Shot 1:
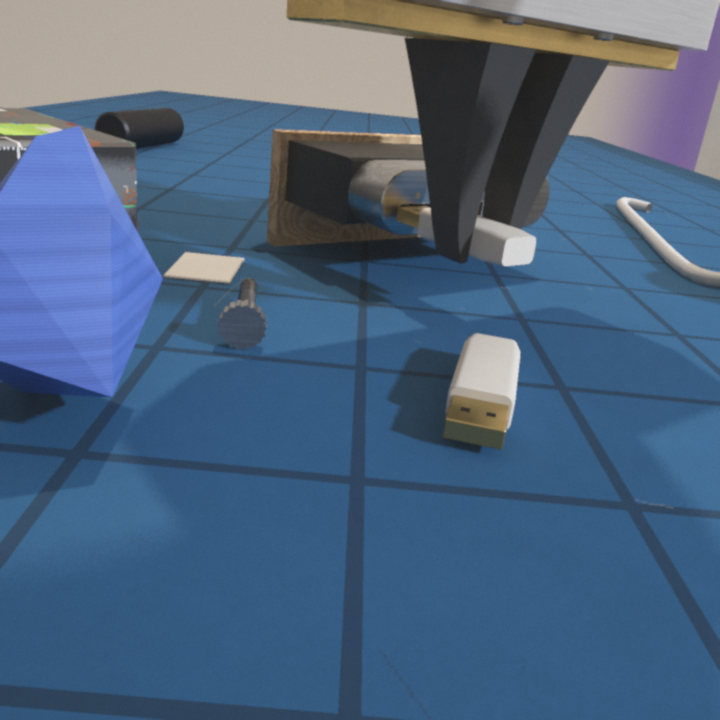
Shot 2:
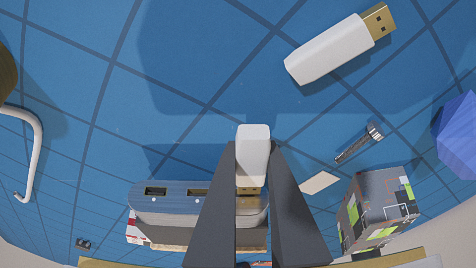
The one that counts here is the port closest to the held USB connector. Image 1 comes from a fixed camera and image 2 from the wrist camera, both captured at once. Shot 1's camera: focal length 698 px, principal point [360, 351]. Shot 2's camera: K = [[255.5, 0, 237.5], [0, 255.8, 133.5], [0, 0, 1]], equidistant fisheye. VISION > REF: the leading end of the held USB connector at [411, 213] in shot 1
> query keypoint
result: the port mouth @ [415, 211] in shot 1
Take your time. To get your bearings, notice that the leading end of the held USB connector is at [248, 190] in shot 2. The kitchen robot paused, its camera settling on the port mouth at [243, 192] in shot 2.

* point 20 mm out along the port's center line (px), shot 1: [455, 225]
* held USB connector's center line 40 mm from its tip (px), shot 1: [498, 243]
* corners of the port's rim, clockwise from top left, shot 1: [401, 204], [430, 203], [428, 218], [399, 219]
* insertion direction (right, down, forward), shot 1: [-0.57, -0.37, 0.73]
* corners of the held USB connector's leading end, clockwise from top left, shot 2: [237, 187], [259, 187], [260, 194], [237, 194]
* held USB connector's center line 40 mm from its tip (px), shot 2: [252, 144]
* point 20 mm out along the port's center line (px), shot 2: [243, 173]
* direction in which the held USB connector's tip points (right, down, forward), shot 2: [-0.01, 0.65, 0.76]
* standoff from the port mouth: 1.8 mm
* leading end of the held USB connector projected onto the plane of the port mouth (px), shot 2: [248, 192]
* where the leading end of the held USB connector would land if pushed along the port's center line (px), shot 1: [407, 212]
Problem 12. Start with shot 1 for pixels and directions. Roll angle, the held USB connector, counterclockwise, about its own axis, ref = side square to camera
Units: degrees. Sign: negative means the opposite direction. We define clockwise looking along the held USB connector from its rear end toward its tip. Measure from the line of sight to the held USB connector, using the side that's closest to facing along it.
16
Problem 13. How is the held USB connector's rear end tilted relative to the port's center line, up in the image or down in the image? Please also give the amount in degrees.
0 deg
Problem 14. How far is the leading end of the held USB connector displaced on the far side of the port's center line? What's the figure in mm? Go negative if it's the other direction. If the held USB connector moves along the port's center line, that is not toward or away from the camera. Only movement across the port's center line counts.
-2.8
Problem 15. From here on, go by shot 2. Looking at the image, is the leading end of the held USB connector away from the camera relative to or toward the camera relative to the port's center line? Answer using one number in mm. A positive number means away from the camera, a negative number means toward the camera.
0.3
